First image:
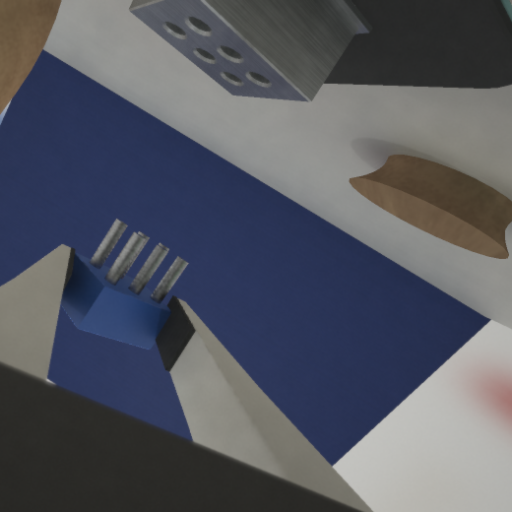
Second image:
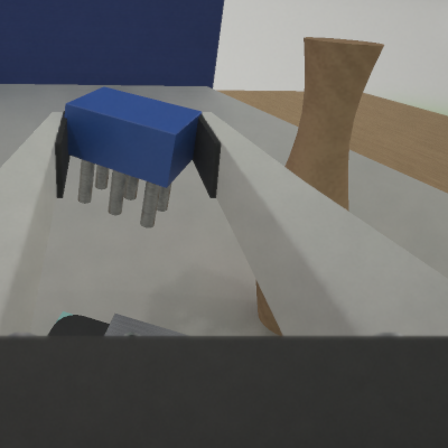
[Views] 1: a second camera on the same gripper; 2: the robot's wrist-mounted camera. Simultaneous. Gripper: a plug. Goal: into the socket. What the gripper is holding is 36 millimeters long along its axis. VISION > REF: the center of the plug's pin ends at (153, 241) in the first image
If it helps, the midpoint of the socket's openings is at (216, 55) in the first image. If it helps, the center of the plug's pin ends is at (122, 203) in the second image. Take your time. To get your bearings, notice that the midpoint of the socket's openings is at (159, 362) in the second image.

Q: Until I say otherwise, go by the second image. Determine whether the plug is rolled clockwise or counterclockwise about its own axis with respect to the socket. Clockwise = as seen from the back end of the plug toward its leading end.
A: Clockwise
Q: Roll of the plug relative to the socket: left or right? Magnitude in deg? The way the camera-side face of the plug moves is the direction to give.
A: Left, 8.2°
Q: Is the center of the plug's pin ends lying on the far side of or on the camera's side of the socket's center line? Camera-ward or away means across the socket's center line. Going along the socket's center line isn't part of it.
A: Far side
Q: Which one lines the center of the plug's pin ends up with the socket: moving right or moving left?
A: Right
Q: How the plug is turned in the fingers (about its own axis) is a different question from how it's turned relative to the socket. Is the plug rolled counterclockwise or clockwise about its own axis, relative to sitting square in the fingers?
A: Clockwise
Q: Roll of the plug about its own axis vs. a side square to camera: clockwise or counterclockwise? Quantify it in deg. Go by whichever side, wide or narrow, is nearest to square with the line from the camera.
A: Clockwise, 22.5°
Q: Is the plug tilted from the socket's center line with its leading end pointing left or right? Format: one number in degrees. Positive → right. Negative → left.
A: -3.7
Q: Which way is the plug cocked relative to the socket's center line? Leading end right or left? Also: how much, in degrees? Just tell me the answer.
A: Left, 3.7°
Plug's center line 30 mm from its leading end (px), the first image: (109, 308)
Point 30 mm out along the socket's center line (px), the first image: (160, 156)
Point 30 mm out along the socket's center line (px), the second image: (166, 295)
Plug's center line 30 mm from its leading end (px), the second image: (132, 124)
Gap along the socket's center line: 55.0 mm
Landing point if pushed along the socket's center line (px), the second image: (115, 326)
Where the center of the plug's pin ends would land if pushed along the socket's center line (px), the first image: (240, 92)
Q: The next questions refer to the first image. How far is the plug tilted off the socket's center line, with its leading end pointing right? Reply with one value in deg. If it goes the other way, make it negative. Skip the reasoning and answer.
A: 3.1
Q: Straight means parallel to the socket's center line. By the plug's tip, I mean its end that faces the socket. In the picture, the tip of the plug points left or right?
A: right
